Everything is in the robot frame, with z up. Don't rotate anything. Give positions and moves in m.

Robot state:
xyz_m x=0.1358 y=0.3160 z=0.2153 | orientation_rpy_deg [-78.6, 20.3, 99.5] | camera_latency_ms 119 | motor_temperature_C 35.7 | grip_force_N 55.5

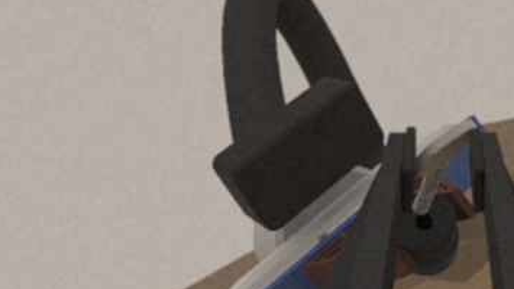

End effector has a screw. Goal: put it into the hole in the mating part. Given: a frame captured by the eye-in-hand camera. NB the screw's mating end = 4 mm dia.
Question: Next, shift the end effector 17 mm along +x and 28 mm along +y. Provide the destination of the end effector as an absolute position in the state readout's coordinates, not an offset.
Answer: x=0.1528 y=0.3440 z=0.2153
